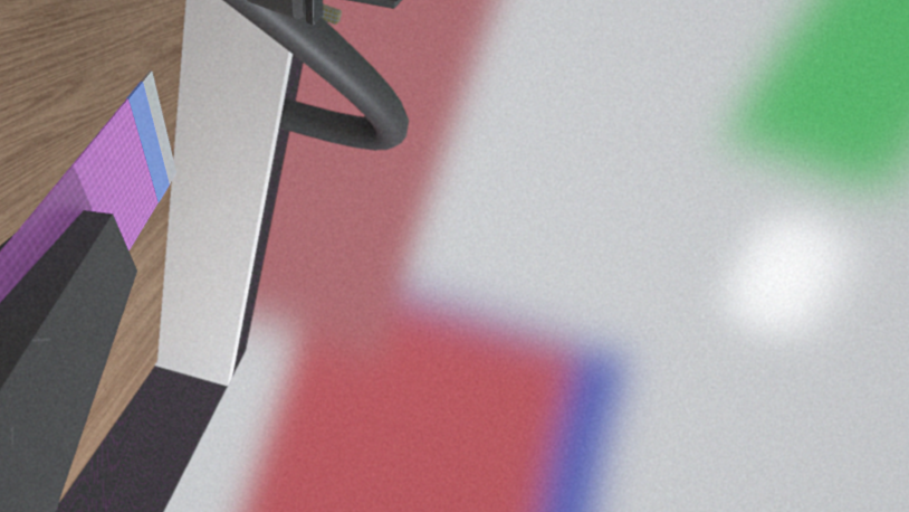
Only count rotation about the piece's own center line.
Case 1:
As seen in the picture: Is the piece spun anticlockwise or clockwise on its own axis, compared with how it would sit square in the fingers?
Clockwise

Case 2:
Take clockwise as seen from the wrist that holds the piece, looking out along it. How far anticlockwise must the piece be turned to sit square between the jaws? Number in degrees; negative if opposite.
+3
